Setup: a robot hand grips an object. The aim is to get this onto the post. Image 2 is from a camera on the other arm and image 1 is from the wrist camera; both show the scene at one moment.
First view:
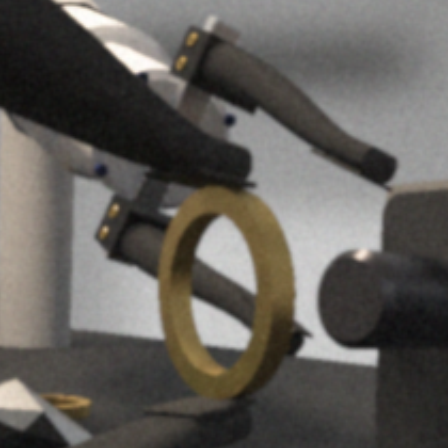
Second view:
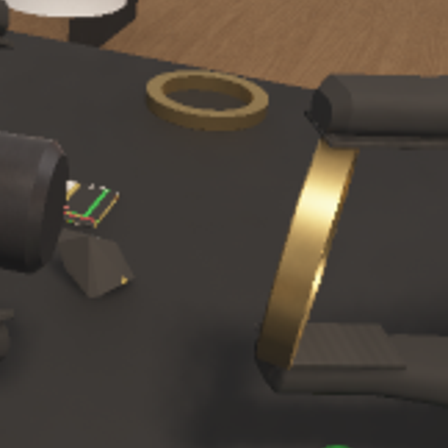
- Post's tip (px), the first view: (348,299)
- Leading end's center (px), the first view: (232,292)
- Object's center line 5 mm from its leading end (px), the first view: (209,293)
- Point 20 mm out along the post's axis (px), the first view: (286,296)
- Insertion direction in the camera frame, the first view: [0.76, 0.03, 0.66]
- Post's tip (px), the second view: (54,209)
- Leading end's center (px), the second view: (293,240)
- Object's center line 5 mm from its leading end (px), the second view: (325,249)
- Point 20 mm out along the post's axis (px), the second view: (173,230)
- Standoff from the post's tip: 38.7 mm
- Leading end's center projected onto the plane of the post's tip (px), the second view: (60,198)
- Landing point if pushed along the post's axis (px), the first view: (360,298)
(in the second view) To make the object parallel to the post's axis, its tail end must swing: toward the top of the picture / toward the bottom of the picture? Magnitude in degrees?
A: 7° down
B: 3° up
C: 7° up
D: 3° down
C
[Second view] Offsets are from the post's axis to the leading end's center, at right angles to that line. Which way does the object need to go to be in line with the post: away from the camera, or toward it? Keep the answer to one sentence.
It needs to go toward the camera.
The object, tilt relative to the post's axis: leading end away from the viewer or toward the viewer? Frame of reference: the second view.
Away
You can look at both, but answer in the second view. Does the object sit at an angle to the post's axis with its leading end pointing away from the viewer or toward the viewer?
Away
